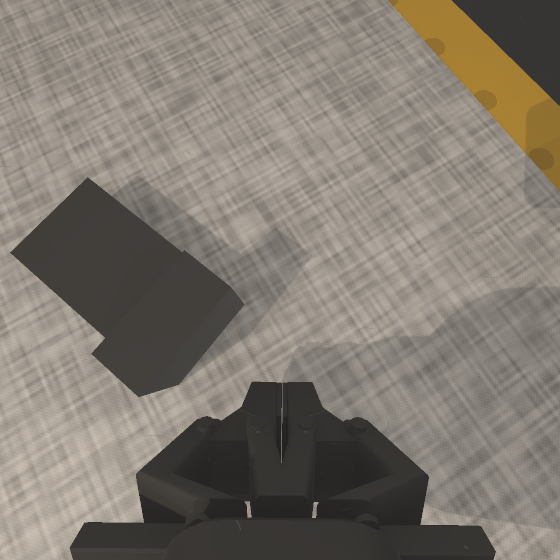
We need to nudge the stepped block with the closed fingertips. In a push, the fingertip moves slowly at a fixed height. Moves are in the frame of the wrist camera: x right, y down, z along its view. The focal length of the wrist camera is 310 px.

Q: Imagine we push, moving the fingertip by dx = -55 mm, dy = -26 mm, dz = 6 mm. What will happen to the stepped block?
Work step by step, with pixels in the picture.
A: The push goes from (282, 408) to (140, 335).
In the picture, it goes mostly left.
The center of mass is at (140, 287).
The push's line passes below the center of mass.
Pushing left, below the center of mass, turns it clockwise.
Answer: It slides, and turns clockwise by about 30° (seen from above).

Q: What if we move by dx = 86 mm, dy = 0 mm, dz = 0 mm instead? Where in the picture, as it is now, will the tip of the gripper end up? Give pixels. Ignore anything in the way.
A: (515, 408)

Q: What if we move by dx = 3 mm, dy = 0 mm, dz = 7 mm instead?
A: (290, 400)

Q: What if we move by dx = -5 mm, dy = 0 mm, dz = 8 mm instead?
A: (269, 399)

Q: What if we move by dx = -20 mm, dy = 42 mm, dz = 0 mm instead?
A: (228, 521)
